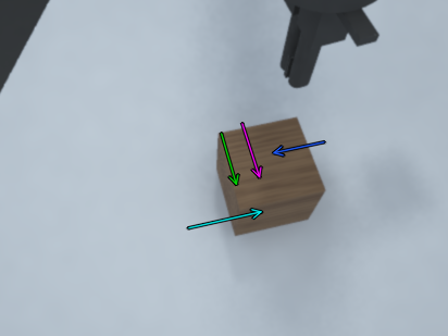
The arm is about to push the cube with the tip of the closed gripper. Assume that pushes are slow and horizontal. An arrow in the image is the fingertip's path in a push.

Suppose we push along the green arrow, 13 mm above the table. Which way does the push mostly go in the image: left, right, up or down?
down

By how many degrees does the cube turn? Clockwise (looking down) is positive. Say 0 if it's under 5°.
-34
